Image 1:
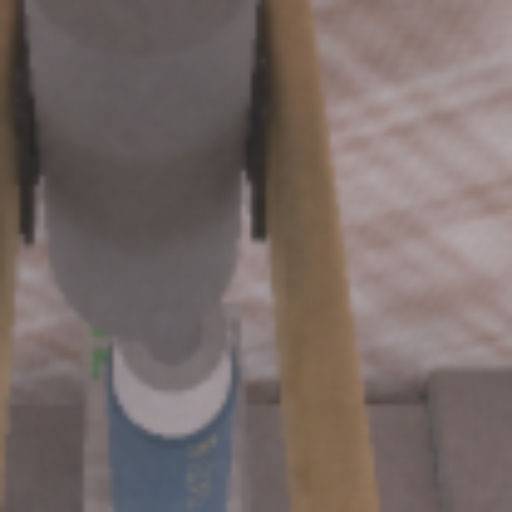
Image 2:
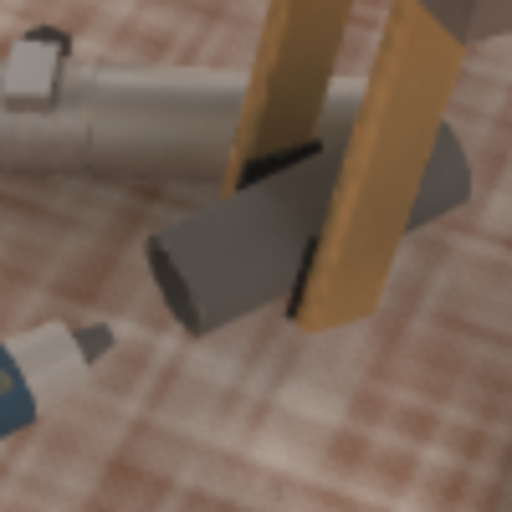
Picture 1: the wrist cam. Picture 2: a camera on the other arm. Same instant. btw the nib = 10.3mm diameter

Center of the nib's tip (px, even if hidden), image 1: (172, 304)
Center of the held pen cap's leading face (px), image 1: (143, 238)
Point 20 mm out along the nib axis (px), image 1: (174, 193)
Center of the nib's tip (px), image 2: (109, 333)
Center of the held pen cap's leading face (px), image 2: (173, 287)
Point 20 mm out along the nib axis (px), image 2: (241, 267)
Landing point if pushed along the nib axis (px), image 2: (100, 324)
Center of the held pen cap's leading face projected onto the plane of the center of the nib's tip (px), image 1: (143, 297)
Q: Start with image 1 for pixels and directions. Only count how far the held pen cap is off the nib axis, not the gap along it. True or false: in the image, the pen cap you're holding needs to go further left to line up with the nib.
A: False
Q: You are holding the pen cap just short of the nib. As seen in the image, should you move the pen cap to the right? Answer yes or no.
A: Yes
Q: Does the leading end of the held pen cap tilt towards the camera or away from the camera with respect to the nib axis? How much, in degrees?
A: 0 degrees
